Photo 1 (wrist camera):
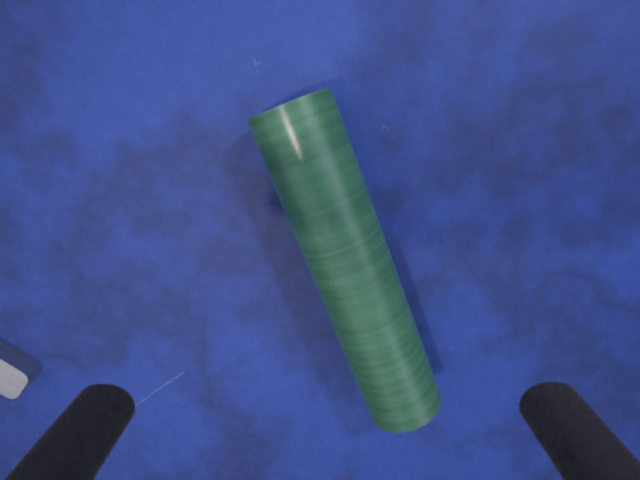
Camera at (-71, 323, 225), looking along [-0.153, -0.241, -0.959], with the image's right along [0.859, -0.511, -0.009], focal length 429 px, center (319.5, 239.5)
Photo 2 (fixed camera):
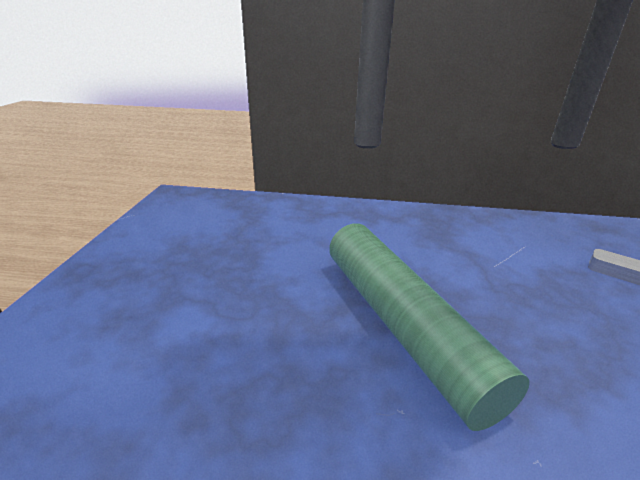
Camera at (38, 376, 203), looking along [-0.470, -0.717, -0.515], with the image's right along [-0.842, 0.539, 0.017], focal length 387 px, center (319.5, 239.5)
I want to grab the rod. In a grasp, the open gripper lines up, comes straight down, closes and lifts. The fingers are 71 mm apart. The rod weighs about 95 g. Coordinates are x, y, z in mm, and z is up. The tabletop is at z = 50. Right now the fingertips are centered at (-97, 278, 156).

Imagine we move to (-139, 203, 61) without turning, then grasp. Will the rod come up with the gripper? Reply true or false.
false
